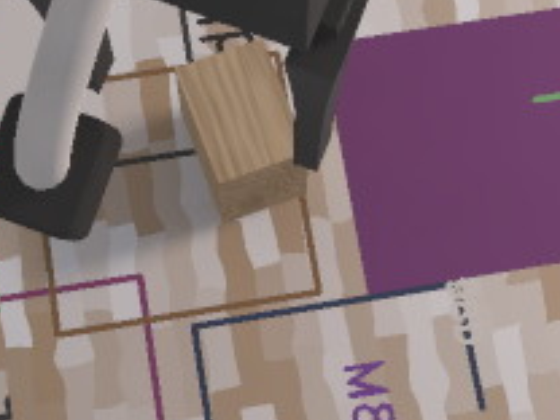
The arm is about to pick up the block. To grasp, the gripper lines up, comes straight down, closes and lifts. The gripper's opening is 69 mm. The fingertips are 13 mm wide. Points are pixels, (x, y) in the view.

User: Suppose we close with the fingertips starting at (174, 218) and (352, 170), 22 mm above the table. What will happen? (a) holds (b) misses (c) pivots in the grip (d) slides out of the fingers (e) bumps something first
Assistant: a
